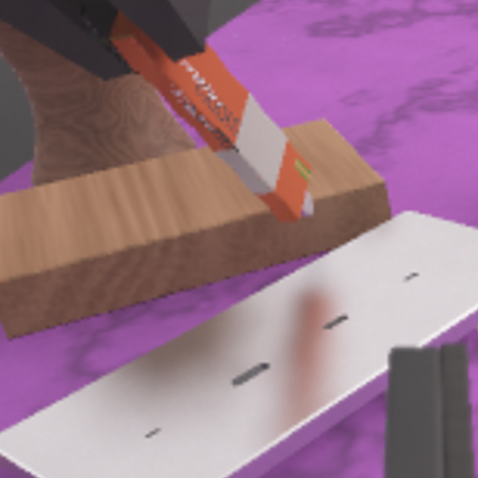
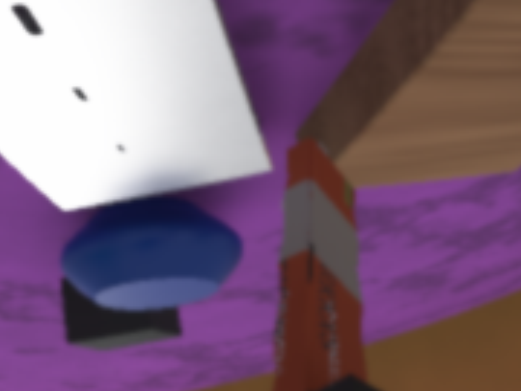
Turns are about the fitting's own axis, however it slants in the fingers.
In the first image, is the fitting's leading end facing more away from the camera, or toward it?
away

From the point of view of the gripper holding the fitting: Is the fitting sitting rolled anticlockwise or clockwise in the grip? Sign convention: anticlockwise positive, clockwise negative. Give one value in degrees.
-11

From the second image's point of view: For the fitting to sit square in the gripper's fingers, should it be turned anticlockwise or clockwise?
anticlockwise

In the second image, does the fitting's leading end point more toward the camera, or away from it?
away

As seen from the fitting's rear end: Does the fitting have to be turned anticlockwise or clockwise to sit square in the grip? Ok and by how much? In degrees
anticlockwise, 11°
